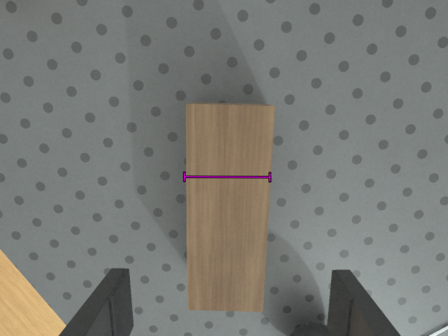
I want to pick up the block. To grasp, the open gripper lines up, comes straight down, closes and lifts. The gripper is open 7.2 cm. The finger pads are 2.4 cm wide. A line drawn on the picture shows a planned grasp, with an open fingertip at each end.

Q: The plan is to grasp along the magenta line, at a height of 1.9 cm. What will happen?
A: It's held firmly, and lifts cleanly.
